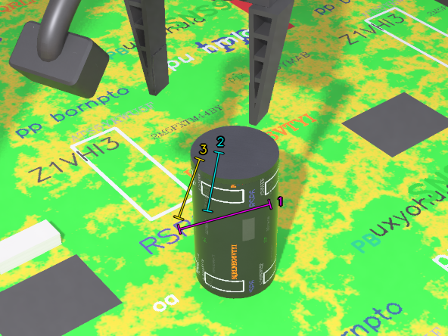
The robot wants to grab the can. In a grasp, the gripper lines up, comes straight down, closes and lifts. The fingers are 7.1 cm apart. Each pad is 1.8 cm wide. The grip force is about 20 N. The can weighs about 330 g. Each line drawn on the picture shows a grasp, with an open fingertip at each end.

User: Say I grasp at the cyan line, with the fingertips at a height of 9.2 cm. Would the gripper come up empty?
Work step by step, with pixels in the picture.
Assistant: Open fingertips: (207, 210) and (218, 152)
Way in: clear.
The fingers overlap it by 3.0 cm from their tips.
Width at the pads: 6.3 cm
Once gripped, the pads press on it about 15° from head-on.
Weight: about 330 g
Center of mass: (235, 213), 1.7 cm horizontally from the middle of where it's gripped
The pads can hold that.
Answer: No.
